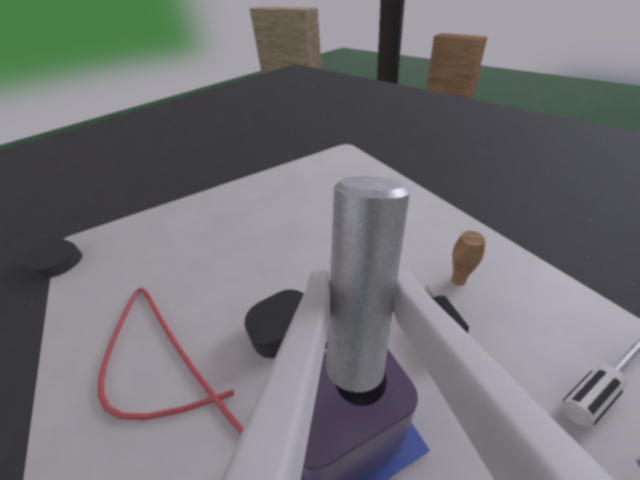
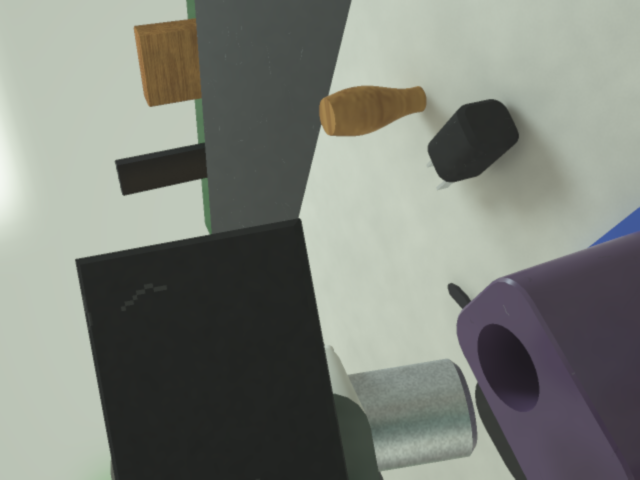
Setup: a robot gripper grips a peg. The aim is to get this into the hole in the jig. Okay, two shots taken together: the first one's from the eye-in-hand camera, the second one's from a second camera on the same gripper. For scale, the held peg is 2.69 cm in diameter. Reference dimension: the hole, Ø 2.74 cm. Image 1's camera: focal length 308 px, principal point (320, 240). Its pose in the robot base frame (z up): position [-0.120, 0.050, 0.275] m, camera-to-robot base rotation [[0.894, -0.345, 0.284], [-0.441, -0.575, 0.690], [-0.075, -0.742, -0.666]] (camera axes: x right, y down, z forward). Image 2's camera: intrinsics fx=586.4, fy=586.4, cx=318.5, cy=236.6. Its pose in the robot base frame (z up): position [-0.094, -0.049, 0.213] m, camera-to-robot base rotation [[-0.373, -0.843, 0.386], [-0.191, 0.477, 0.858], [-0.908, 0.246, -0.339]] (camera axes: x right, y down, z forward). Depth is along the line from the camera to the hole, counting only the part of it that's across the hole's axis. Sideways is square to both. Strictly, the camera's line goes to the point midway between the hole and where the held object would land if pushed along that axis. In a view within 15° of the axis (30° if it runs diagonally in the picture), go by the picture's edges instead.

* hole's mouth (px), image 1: (360, 378)
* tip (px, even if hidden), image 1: (354, 370)
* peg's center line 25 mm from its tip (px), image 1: (358, 327)
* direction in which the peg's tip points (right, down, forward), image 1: [-0.03, 0.92, 0.40]
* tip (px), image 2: (463, 405)
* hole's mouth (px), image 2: (506, 367)
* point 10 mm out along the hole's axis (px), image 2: (479, 378)
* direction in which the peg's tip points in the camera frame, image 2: [0.99, -0.16, 0.02]
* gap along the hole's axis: 20 mm
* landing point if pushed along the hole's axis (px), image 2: (520, 381)
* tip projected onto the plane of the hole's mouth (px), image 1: (354, 388)
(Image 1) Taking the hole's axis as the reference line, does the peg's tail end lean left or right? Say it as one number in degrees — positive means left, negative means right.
-4
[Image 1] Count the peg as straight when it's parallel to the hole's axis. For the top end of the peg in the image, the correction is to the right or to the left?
left
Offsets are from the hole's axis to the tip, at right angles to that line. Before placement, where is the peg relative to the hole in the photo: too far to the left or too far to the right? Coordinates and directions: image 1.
It's too far to the left.
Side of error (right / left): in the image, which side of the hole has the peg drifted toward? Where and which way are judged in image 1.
Left
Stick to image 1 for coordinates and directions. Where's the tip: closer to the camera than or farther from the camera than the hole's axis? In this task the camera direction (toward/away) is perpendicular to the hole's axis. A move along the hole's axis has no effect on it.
closer
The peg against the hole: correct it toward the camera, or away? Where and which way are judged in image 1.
away
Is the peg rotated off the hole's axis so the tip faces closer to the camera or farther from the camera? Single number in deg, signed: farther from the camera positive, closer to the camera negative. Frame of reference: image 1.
-19
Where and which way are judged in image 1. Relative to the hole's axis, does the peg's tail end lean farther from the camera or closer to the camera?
farther
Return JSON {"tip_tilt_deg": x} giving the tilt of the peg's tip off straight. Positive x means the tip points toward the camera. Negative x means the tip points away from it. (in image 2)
{"tip_tilt_deg": 15}
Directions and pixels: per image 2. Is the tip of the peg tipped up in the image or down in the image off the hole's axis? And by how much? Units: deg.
12° down
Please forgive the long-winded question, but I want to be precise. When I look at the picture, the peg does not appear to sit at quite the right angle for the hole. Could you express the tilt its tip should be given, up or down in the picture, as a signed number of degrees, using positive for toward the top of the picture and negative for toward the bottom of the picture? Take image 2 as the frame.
+12°
